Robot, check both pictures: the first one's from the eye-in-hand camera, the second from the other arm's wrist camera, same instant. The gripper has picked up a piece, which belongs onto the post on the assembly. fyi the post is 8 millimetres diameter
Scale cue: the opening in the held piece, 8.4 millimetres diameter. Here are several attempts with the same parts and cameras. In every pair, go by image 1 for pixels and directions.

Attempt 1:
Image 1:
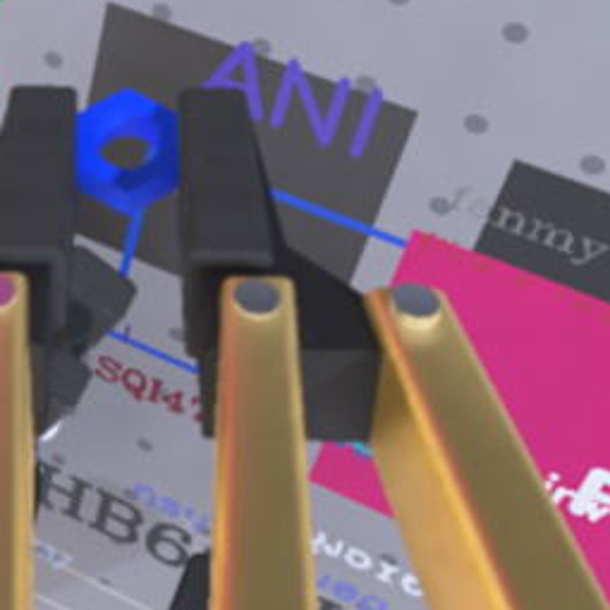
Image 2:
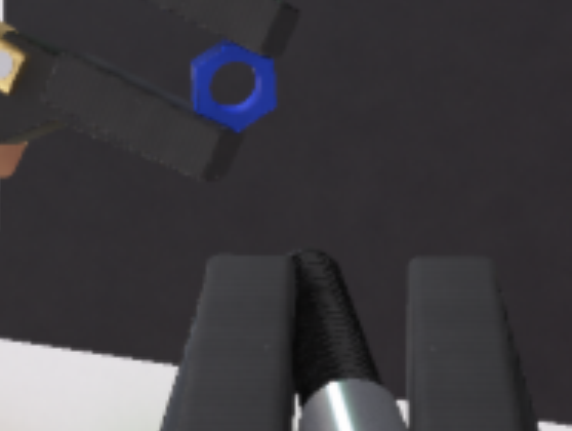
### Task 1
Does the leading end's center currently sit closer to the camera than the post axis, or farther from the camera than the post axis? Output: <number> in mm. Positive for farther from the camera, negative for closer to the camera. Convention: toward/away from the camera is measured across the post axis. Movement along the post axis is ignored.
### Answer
-2.4

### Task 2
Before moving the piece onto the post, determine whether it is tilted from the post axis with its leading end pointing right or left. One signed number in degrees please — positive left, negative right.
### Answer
-8.8
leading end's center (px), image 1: (127, 163)
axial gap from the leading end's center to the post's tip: 69.4 mm

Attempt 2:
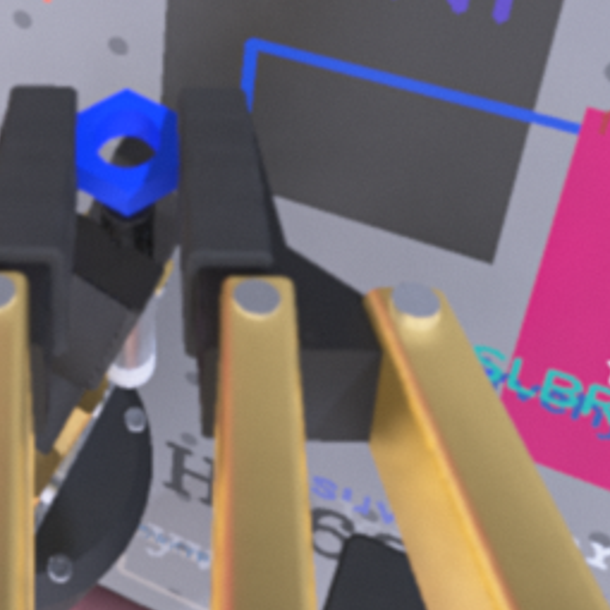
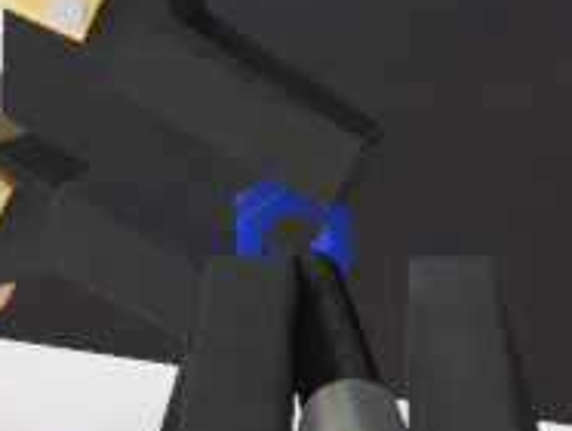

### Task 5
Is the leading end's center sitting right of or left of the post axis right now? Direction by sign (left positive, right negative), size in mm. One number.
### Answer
0.0

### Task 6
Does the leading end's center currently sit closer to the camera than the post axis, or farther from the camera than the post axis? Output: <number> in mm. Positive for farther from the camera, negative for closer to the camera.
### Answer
+0.1

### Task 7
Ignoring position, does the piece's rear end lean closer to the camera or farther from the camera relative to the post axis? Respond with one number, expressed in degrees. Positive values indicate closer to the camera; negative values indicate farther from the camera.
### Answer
-0.3

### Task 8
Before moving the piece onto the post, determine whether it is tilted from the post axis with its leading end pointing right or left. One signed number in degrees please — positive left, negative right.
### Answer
+0.1
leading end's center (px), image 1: (127, 163)
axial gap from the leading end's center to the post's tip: 9.9 mm

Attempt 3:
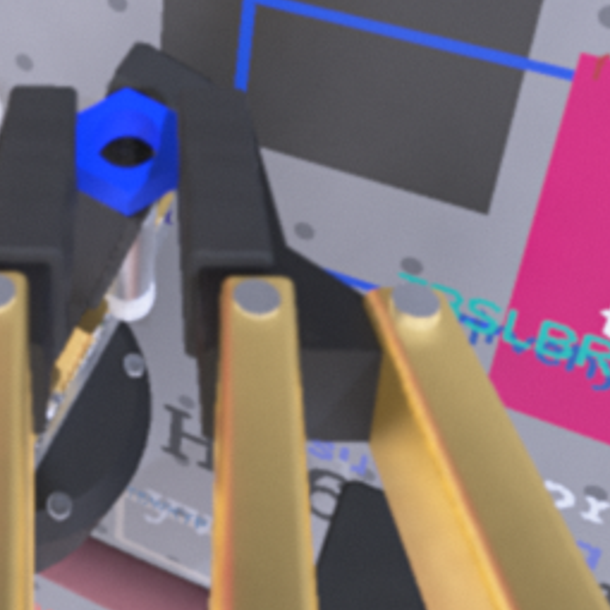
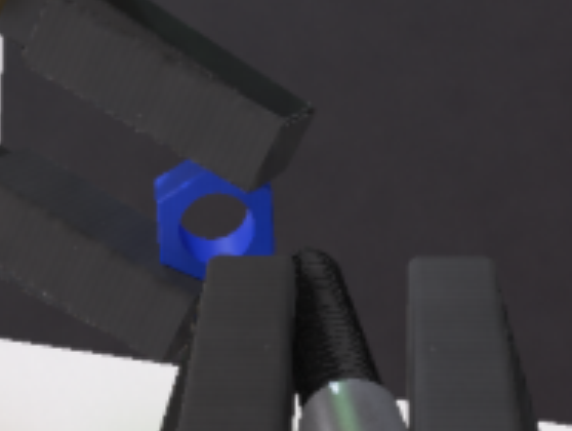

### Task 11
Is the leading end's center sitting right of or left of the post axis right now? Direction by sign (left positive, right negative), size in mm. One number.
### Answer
+0.1

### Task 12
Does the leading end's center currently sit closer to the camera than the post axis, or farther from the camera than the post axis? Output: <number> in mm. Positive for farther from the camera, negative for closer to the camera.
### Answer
-10.6

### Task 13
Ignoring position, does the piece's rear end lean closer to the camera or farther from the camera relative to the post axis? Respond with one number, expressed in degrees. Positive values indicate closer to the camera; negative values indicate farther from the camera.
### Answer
0.0

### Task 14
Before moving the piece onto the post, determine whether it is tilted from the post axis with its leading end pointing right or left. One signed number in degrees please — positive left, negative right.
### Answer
-0.5
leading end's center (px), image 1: (127, 163)
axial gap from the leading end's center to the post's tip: 4.1 mm

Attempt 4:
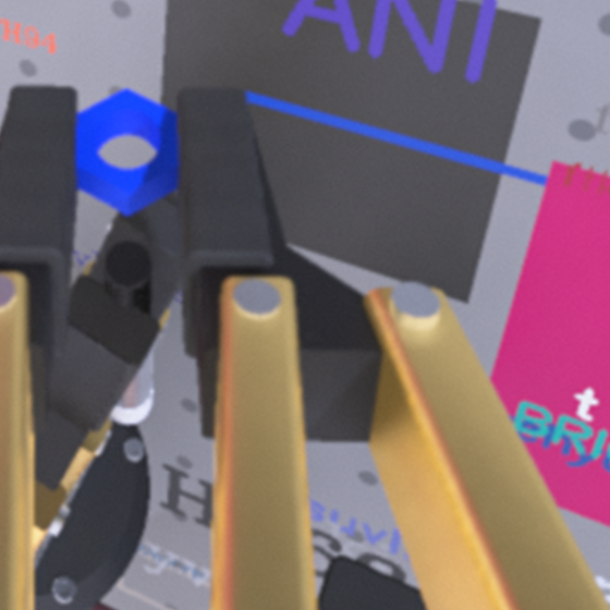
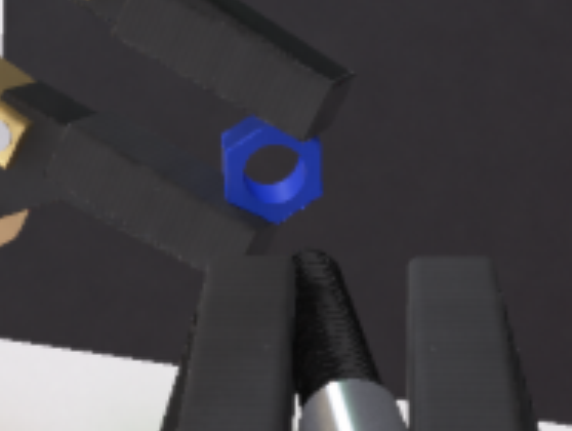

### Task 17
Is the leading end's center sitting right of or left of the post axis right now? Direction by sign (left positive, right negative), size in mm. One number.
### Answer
0.0

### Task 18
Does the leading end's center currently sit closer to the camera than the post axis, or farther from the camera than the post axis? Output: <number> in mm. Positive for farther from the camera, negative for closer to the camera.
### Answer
0.0

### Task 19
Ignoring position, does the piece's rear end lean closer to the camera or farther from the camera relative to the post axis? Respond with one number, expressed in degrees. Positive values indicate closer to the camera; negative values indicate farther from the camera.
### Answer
0.0

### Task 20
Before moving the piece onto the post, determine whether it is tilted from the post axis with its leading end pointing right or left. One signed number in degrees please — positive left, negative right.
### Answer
0.0
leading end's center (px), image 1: (127, 163)
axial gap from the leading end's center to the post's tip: 32.8 mm

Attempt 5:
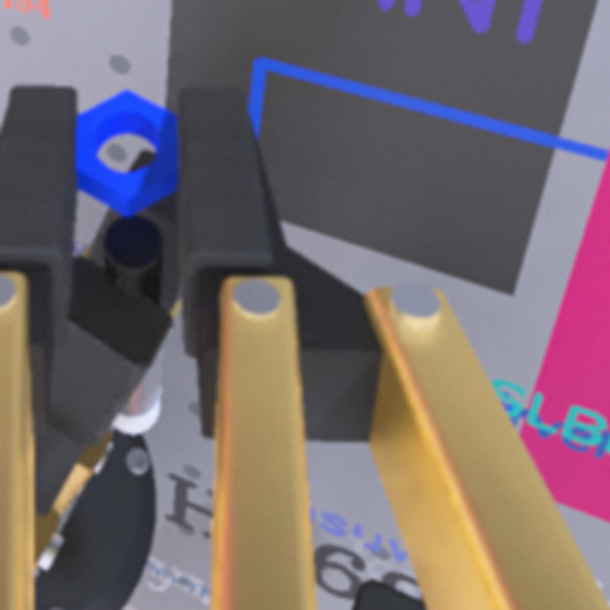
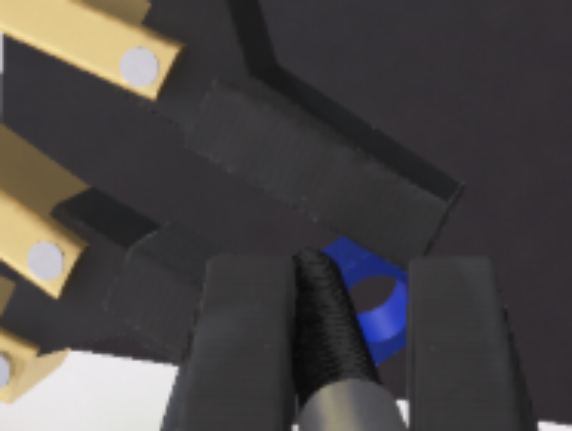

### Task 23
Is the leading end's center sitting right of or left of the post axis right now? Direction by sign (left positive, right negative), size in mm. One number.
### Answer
+0.8

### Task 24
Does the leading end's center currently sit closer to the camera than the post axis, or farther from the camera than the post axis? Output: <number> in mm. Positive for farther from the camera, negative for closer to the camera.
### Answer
+9.7

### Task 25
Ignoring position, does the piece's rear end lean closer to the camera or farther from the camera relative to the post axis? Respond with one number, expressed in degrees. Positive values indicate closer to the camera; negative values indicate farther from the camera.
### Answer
+3.8

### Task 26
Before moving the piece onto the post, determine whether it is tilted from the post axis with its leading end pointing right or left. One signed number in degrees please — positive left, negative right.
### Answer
0.0
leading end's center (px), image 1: (127, 163)
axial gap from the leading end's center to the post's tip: 2.3 mm

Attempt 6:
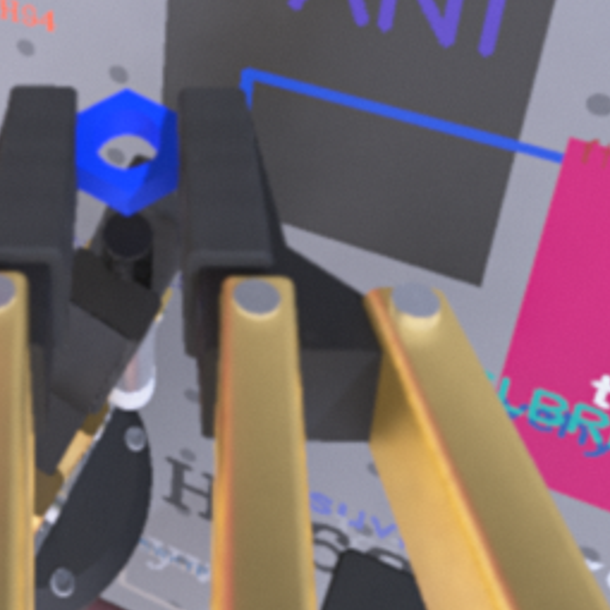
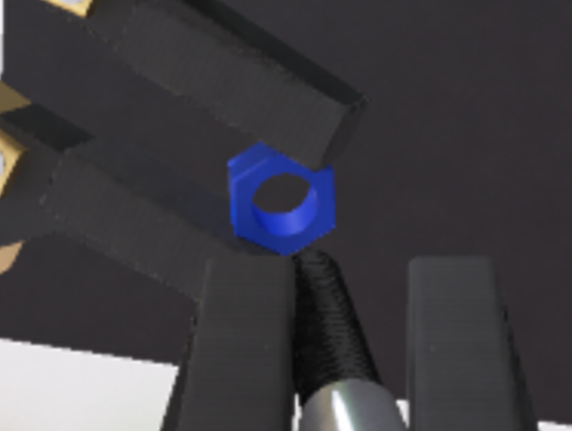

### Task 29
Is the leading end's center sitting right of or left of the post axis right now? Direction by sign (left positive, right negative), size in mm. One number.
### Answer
-0.1

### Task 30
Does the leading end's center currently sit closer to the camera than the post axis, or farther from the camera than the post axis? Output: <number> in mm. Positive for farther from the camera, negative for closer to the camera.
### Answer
+0.1

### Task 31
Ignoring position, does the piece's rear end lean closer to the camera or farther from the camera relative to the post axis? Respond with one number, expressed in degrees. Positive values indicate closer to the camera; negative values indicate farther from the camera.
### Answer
+0.1

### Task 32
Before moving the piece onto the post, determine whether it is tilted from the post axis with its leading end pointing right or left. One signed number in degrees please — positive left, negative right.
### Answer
+0.2
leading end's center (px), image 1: (127, 163)
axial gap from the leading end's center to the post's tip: 21.8 mm
